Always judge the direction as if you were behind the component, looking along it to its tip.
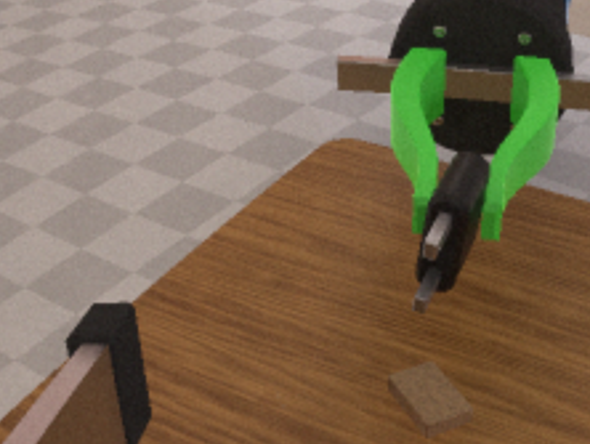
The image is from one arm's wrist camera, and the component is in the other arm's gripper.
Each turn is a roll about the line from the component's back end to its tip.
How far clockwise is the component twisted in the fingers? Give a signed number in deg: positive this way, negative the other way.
-7
